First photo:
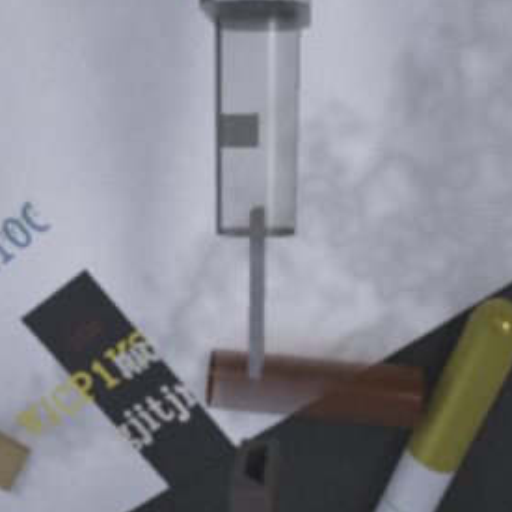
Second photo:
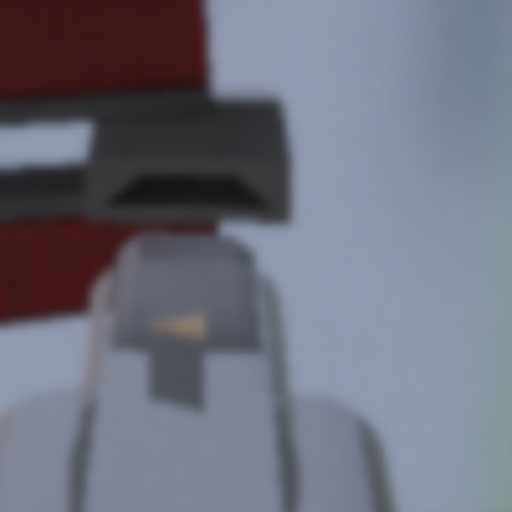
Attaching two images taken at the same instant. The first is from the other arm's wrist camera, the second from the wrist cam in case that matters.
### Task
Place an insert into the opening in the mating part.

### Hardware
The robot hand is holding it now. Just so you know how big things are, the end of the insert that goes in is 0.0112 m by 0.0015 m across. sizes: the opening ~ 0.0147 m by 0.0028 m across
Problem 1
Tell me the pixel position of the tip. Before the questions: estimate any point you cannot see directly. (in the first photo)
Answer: (256, 368)

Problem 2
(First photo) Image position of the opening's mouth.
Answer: (255, 461)

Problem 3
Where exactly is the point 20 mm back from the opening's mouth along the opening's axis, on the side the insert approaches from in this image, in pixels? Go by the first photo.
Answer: (256, 325)

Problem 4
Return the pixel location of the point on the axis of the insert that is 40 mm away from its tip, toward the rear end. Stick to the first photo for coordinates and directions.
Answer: (258, 65)

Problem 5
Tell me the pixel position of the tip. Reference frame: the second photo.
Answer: (187, 242)

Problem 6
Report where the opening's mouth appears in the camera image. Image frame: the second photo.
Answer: (188, 190)

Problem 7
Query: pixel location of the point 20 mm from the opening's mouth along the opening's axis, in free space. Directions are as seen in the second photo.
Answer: (187, 268)

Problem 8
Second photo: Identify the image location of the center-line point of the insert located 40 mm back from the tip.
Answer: (184, 450)

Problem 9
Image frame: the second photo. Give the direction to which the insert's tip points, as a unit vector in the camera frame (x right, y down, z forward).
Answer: [0.02, -0.20, 0.98]

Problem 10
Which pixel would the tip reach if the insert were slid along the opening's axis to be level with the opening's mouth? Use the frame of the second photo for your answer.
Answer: (188, 190)

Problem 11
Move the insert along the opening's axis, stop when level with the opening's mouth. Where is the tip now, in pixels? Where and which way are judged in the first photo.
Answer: (255, 461)

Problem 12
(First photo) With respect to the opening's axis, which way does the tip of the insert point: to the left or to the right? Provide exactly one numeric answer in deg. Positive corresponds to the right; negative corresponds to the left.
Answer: 0

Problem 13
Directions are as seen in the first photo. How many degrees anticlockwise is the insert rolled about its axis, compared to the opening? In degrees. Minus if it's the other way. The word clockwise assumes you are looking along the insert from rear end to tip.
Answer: 0

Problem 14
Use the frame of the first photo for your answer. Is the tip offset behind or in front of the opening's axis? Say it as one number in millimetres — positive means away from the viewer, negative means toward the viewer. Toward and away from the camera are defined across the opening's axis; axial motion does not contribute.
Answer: 0.0
